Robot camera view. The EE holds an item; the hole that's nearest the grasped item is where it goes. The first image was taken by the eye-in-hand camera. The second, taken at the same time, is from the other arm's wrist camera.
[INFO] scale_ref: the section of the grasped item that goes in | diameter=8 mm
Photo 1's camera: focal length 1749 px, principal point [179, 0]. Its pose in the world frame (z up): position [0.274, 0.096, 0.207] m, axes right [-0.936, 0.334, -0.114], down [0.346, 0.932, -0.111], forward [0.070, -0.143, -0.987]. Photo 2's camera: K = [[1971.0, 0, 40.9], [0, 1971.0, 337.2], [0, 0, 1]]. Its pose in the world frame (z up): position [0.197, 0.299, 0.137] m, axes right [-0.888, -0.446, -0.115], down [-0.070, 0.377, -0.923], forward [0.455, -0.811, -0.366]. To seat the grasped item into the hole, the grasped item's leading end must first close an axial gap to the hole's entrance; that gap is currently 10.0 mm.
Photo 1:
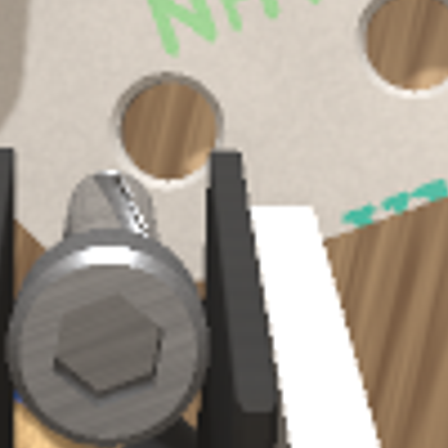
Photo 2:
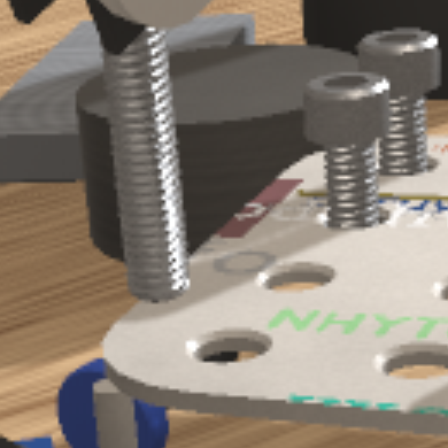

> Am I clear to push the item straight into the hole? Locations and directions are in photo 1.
No. Tilt the item's tail end 9° to the left and 9° toward the top of the picture, pivoting on its tip. Shift the item 3.8 mm to the right and 7.7 mm toward the top of the picture. Then slide it straight in.
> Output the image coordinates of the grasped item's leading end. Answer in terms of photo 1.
[110, 212]
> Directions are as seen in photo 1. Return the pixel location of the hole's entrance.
[166, 130]
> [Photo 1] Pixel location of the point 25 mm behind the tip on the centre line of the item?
[109, 266]
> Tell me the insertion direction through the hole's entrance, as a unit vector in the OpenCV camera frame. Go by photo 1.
[0.11, 0.11, 0.99]
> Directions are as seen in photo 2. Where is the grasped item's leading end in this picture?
[159, 286]
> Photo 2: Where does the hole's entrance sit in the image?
[229, 345]
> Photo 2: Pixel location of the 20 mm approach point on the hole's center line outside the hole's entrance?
[216, 197]
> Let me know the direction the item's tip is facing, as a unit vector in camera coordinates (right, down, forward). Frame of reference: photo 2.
[0.12, 0.82, 0.56]
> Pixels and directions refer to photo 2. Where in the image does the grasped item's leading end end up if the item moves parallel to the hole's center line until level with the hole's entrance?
[166, 359]
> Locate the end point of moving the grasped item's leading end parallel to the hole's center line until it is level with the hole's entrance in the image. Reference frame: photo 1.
[126, 211]
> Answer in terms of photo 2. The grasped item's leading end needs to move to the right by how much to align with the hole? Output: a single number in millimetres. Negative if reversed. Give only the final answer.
8.1
